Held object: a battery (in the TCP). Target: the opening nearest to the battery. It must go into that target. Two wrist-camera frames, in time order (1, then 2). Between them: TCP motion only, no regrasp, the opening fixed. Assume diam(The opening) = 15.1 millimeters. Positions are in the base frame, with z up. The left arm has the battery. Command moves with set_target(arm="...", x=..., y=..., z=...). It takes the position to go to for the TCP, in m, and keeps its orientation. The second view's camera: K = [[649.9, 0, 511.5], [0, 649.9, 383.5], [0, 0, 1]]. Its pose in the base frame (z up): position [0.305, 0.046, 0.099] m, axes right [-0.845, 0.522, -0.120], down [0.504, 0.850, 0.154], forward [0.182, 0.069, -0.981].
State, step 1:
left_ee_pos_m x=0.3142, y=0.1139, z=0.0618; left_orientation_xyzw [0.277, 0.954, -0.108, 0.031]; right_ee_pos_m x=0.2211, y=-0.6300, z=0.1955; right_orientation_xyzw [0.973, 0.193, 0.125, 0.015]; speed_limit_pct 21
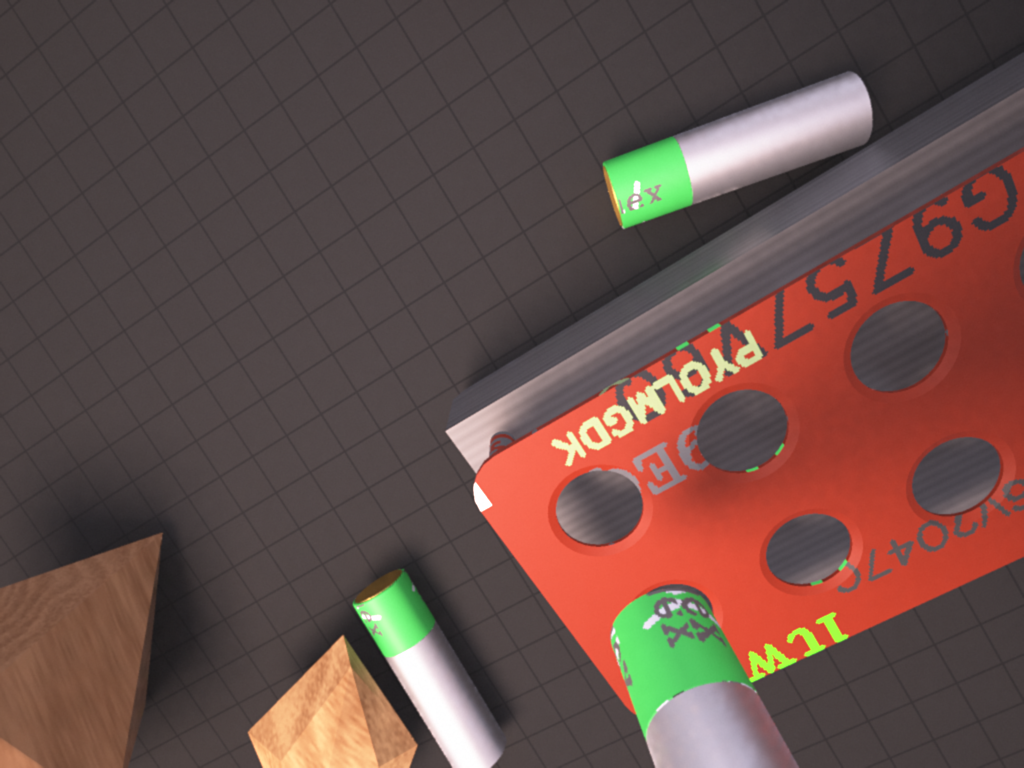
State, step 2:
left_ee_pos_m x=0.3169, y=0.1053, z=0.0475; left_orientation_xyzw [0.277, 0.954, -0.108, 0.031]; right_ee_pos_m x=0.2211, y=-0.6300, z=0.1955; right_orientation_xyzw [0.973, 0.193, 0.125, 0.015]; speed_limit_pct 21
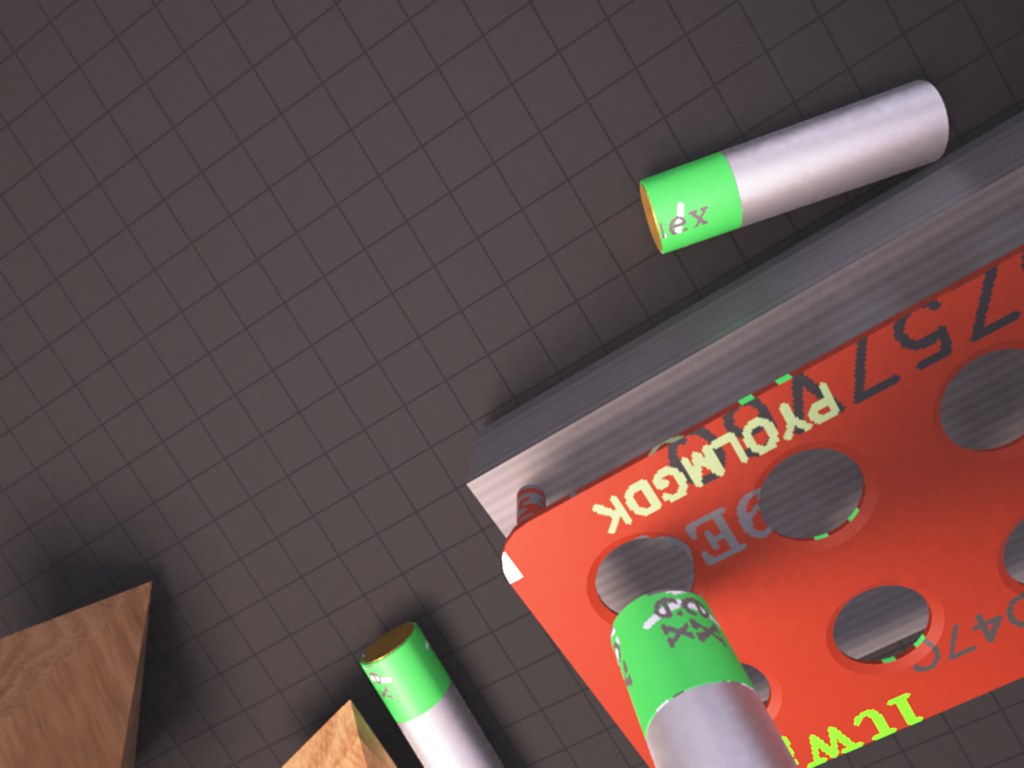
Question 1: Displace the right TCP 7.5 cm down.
set_target(arm="right", x=0.2211, y=-0.6300, z=0.1205)
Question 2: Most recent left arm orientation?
[0.277, 0.954, -0.108, 0.031]
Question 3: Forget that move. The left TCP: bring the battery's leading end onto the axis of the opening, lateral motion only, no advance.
set_target(arm="left", x=0.3169, y=0.1051, z=0.0476)
